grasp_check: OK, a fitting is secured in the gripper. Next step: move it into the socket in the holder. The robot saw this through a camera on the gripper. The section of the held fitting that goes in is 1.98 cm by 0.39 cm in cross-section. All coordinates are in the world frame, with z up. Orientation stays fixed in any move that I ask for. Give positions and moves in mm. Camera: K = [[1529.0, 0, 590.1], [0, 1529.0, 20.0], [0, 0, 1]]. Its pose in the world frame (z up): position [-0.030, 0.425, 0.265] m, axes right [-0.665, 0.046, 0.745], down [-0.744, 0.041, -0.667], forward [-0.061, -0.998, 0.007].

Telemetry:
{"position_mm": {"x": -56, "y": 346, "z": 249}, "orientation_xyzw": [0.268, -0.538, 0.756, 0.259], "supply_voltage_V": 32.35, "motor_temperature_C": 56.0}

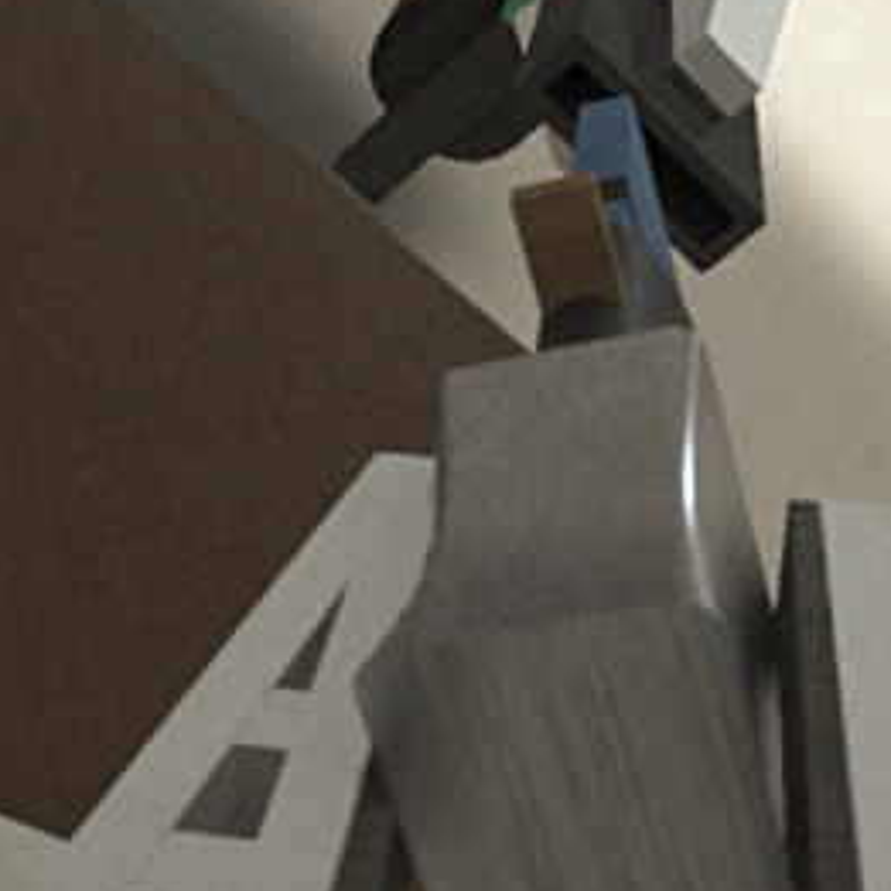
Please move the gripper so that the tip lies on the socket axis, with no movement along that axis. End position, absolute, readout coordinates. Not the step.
{"x": -56, "y": 346, "z": 249}
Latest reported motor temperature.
56.0 C
